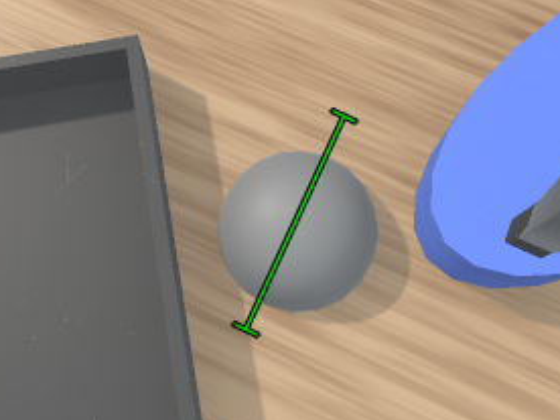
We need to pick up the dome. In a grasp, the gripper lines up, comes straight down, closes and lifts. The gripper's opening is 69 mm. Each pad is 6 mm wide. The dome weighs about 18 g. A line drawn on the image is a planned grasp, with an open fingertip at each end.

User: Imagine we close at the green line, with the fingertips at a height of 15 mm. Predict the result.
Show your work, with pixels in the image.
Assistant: Open fingertips: (245, 329) and (343, 116)
Way in: clear.
The fingers overlap it by 9 mm from their tips.
They meet a corner or a slope.
That's too steep for friction to hold.
Answer: It slips out of the fingers as they lift.
